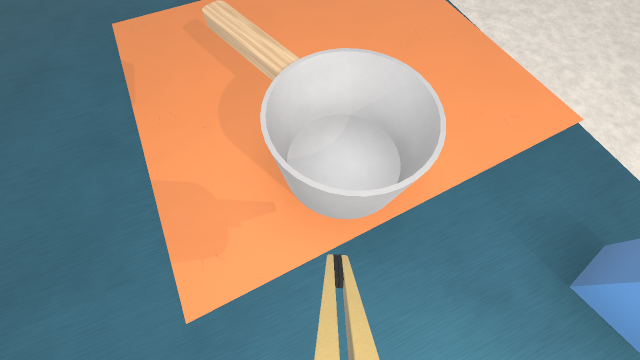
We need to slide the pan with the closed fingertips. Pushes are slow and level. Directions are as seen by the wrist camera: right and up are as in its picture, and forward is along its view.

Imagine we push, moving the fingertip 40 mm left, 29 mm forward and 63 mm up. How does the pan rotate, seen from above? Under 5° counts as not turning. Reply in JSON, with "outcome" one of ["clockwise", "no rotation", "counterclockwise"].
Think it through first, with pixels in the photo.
The push goes from (337, 258) to (272, 148).
In the photo, it goes mostly up.
The center of mass is at (340, 139). Projected to the push's height, it's at (344, 112).
The push's line passes left of the center of mass.
Pushing up, left of the center of mass, turns it clockwise.
Answer: {"outcome": "clockwise"}
